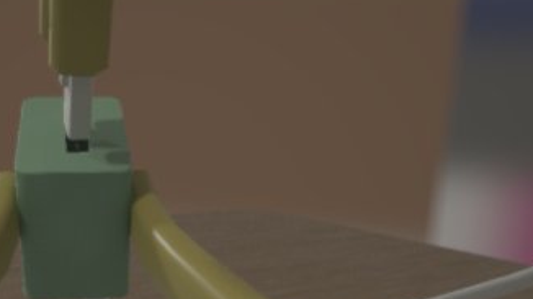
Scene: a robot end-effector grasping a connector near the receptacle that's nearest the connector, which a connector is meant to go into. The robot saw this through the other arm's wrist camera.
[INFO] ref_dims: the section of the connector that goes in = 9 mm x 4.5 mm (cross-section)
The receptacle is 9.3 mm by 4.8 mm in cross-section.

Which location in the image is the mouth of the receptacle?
(77, 142)
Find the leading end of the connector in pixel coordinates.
(76, 130)
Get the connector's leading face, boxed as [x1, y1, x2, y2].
[63, 121, 90, 140]
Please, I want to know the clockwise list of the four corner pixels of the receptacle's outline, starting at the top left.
(65, 133), (87, 133), (89, 152), (65, 152)
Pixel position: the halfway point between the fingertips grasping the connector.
(72, 57)
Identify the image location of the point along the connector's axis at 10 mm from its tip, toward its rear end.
(78, 86)
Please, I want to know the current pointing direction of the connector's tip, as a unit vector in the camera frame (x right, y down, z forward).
[-0.11, 0.81, 0.58]
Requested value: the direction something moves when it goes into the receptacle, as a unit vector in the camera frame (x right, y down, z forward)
[-0.04, 0.84, 0.54]
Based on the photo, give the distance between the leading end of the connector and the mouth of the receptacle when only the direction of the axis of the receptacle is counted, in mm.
1.8 mm
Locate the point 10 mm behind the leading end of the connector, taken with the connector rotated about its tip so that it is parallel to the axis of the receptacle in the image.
(75, 85)
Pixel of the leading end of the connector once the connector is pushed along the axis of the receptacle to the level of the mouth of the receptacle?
(76, 138)
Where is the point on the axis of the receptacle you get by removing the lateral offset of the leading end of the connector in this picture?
(77, 135)
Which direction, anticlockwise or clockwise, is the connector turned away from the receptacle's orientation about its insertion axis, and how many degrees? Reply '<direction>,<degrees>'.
anticlockwise,7
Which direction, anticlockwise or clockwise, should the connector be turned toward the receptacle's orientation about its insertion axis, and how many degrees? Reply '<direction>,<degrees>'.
clockwise,7
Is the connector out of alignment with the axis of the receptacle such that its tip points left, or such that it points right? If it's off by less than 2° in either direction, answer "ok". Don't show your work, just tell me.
Left
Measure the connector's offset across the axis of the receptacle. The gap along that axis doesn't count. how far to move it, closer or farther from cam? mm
closer, 2.3 mm
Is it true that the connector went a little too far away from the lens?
Yes
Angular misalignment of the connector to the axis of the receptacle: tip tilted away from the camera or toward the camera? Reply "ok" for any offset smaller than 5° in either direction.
ok
